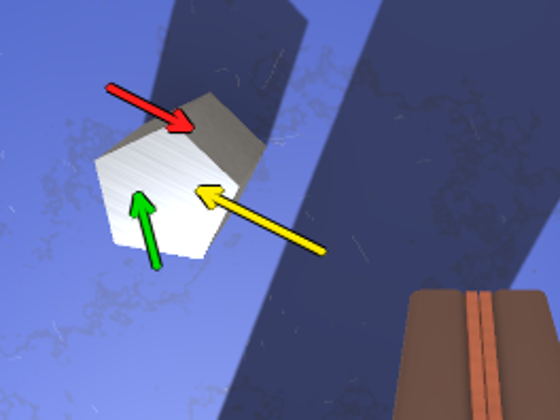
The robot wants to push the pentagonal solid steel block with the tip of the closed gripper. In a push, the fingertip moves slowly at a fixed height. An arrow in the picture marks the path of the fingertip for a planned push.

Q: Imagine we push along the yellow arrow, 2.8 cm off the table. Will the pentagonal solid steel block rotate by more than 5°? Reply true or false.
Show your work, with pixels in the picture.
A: The push goes from (322, 251) to (200, 190).
In the picture, it goes mostly left.
The center of mass is at (185, 173). Projected to the push's height, it's at (178, 181).
The push's line passes through the center of mass.
Pushing left, through the center of mass, slides it with almost no turn.
Answer: false
